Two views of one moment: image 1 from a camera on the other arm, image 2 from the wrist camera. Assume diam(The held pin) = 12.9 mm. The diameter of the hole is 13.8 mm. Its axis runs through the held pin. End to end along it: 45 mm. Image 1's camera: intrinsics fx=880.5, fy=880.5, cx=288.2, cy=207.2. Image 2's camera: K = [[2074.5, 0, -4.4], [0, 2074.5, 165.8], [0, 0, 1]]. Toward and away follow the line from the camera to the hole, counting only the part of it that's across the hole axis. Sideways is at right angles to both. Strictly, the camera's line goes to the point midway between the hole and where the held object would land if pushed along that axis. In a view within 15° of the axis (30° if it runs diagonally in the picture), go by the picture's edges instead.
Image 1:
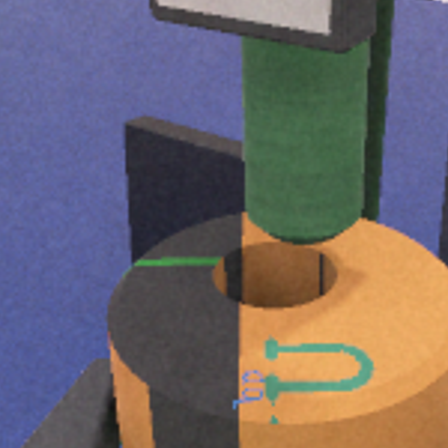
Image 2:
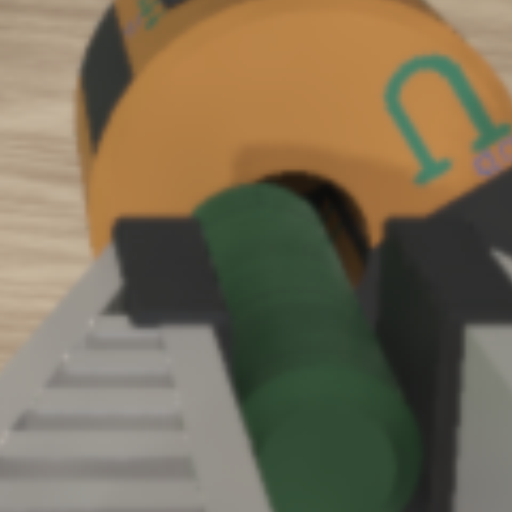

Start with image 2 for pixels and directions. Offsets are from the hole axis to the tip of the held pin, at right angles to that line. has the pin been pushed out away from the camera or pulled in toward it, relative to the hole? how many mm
pulled in toward the camera, 2.8 mm
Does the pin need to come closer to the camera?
No.
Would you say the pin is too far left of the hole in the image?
Yes
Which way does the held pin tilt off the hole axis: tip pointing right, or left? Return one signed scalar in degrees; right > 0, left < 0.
0
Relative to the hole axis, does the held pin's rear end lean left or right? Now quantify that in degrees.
0 deg
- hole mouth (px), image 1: (275, 273)
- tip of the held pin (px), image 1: (303, 225)
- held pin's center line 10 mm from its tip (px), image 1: (304, 142)
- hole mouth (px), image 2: (291, 247)
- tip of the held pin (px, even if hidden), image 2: (248, 249)
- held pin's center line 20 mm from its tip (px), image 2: (277, 332)
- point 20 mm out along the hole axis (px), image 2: (326, 326)
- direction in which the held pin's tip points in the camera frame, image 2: [0.01, -0.27, 0.96]
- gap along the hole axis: 4.4 mm
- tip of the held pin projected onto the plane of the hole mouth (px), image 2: (242, 233)
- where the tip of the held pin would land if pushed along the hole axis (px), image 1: (303, 258)
